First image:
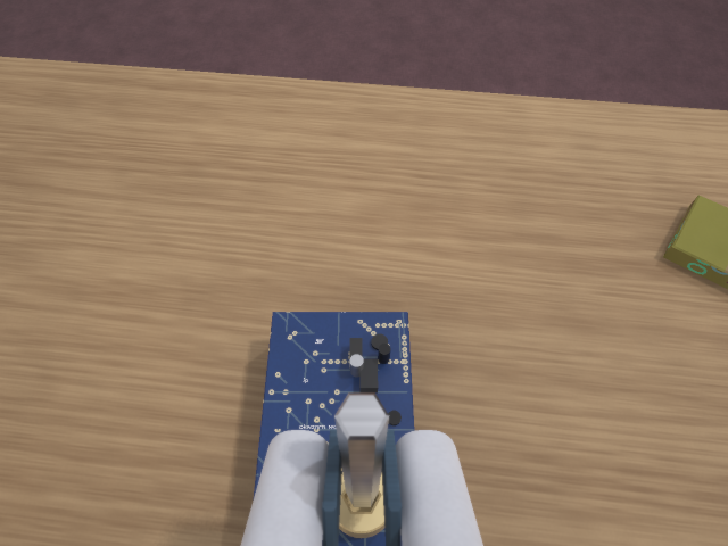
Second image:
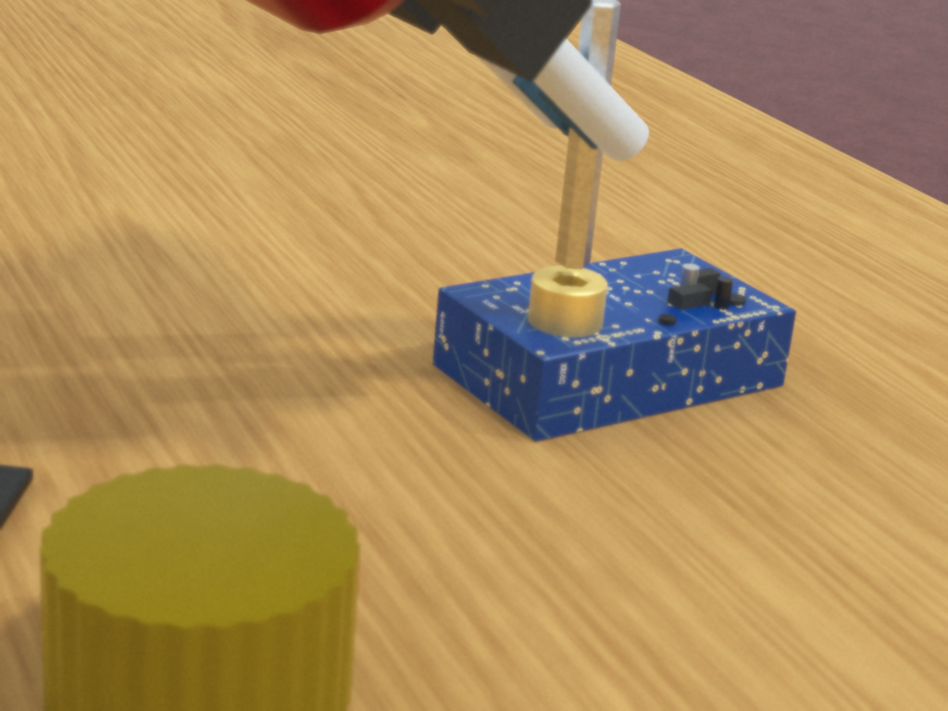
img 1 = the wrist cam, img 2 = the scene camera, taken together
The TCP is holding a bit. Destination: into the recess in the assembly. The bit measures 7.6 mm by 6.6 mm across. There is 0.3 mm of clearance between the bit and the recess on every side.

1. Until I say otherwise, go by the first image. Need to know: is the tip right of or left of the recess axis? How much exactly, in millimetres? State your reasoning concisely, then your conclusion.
Tip at (362, 492), recess at (361, 495)
Gap along the axis ≈ 3.6 mm
Pushed straight in, it lands at (362, 494)
Its miss has a component of 0.6 px right
Scale that way ≈ 4.22 px/mm
Offset = 0.6 / 4.22 = 0.1 mm
Answer: 0.1 mm right
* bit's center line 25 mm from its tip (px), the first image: (362, 467)
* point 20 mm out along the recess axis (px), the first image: (361, 477)
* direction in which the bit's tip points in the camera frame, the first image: [0.00, 0.53, 0.85]
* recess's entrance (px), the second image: (570, 279)
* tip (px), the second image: (572, 263)
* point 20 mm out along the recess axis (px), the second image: (579, 191)
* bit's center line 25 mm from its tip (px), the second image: (585, 153)
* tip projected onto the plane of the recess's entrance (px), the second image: (570, 279)
